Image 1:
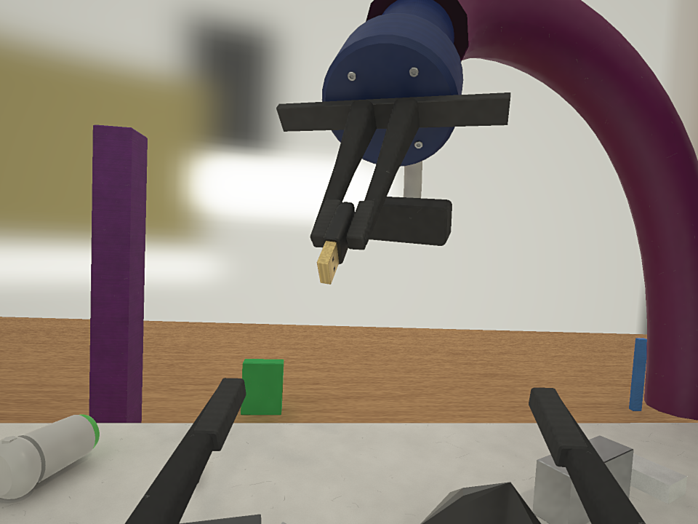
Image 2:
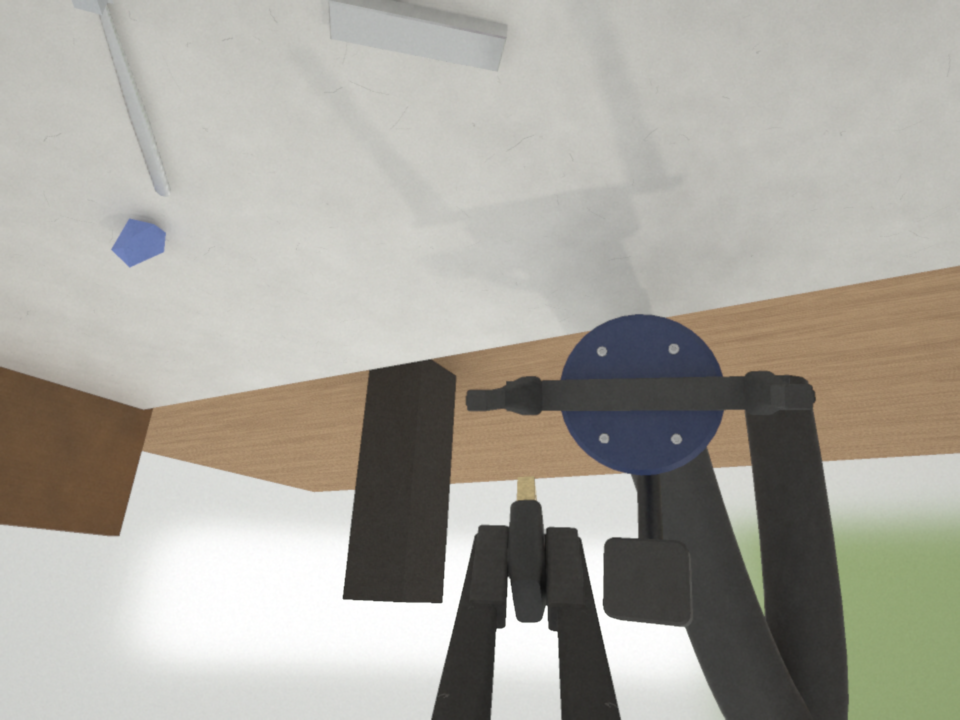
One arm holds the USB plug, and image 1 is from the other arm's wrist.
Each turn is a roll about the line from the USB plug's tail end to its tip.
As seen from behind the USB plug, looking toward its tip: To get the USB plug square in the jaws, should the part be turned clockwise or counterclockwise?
Clockwise
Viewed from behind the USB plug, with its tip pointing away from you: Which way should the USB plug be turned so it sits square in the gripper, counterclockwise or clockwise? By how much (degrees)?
Clockwise, 6°
